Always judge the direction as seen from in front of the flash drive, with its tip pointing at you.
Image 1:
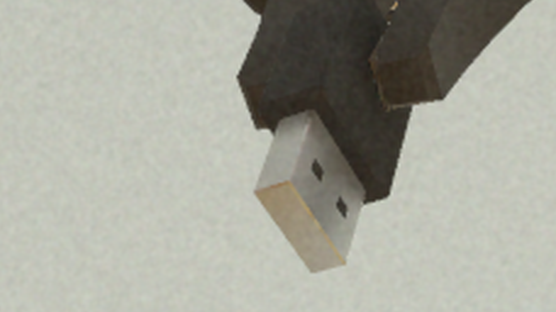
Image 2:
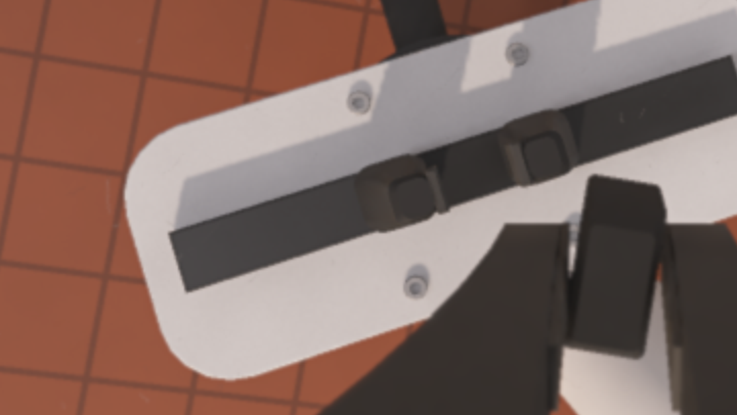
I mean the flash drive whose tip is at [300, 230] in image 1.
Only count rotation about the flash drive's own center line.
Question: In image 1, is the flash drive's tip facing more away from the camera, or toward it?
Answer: Toward
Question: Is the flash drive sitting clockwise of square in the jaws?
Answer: No
